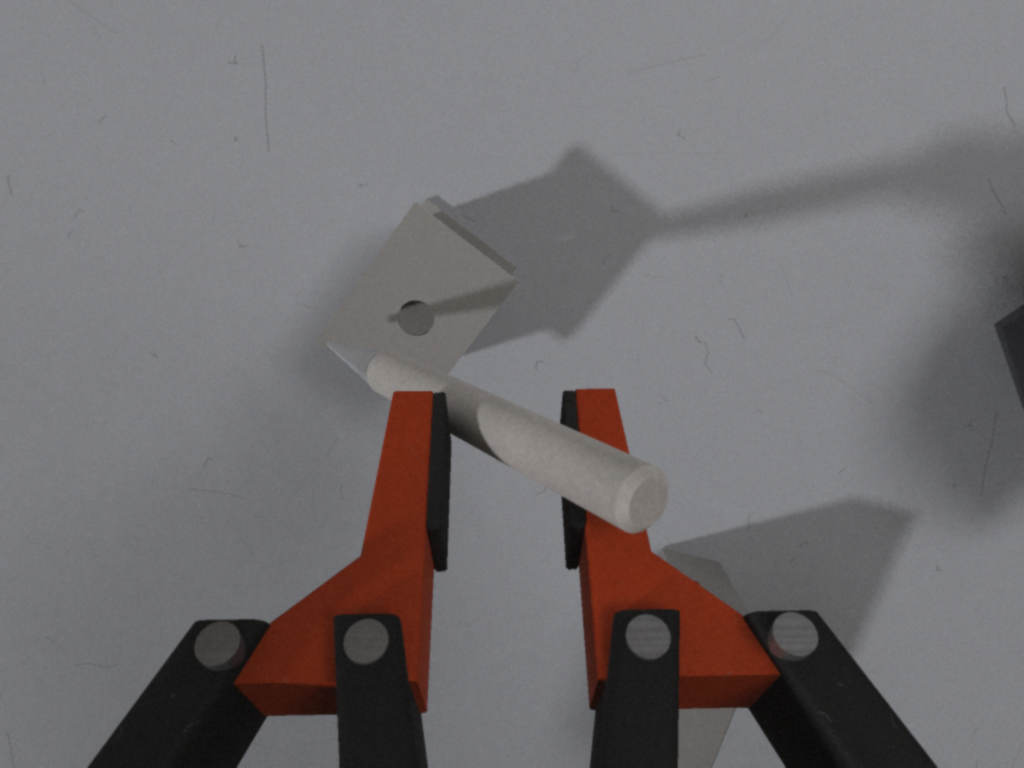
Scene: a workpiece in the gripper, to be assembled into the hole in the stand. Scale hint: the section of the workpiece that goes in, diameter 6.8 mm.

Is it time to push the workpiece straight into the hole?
No. Swing the workpiece's tail end 34° left, pivoting on its leading end. Move the workpiece 15.6 mm right and 3.5 mm up in the image. Then guide it straight in.
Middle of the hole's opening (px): (416, 318)
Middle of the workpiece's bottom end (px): (330, 343)
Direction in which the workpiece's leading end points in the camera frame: [-0.57, -0.23, 0.79]

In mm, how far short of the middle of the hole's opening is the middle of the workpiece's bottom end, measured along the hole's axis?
Can't tell exactly from nearly end-on: about 0 to 11 mm. A side view would help.
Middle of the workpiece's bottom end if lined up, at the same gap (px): (411, 325)
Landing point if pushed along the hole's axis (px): (338, 335)
